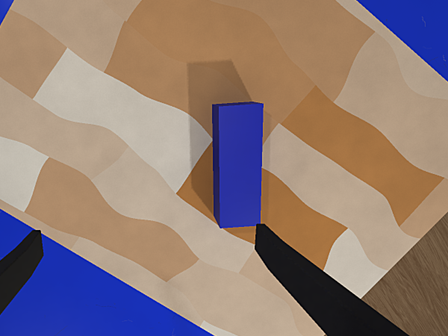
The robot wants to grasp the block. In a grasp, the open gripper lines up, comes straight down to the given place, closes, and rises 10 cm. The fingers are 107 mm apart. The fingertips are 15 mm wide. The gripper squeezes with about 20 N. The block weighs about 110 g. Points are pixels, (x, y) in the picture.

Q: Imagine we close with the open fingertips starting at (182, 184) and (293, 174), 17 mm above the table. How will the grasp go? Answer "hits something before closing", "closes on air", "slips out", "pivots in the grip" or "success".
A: success
